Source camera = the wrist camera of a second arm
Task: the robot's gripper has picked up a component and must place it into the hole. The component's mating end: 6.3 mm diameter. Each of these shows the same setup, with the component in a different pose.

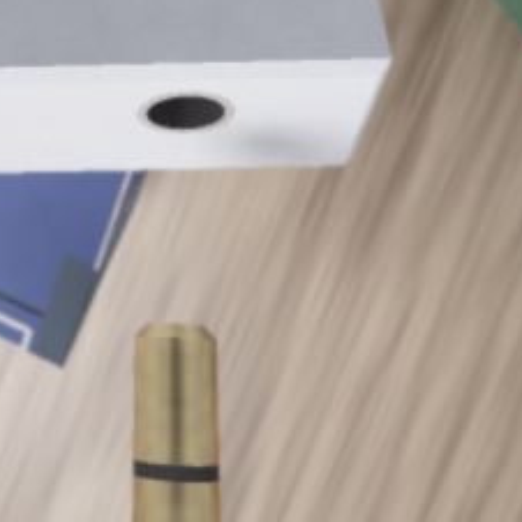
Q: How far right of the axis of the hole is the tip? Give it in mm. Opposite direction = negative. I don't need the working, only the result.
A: -2.0
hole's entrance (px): (185,112)

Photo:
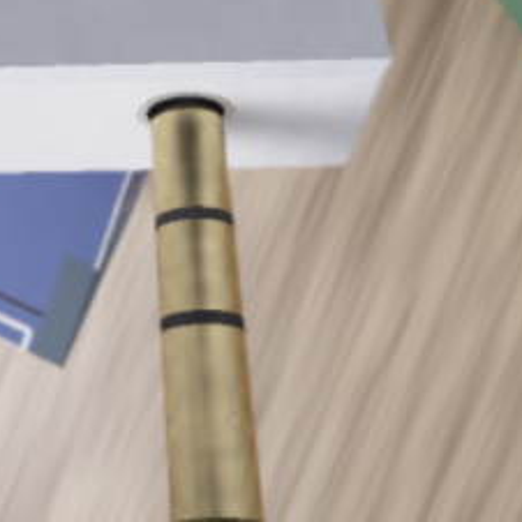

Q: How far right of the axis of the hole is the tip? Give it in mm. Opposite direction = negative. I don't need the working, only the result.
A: 0.0
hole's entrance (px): (185,112)
